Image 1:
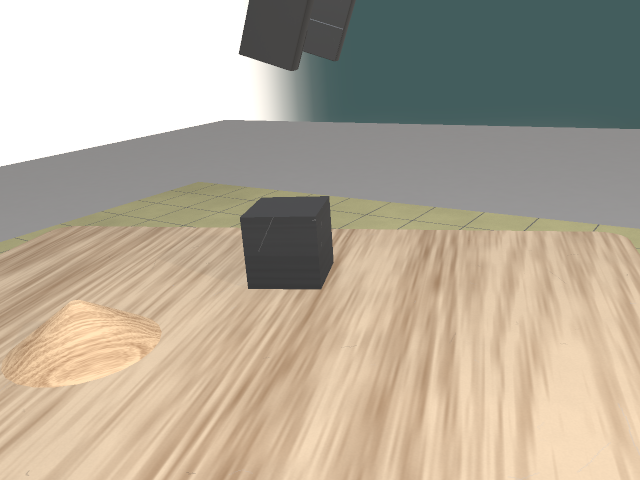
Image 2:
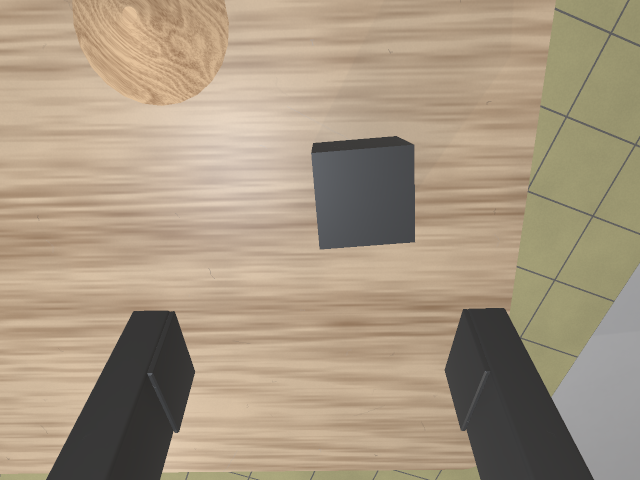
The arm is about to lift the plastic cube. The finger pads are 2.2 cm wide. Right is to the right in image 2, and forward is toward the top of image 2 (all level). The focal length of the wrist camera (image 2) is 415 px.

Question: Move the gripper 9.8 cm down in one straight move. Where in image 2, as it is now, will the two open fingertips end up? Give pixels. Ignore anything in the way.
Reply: [252, 223] and [388, 222]

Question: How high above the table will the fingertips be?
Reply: 1.5 cm

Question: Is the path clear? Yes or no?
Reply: No

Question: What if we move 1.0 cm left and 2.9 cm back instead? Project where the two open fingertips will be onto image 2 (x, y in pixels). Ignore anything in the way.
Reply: [160, 442] and [402, 441]

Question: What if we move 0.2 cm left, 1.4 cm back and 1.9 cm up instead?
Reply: [153, 459] and [463, 457]
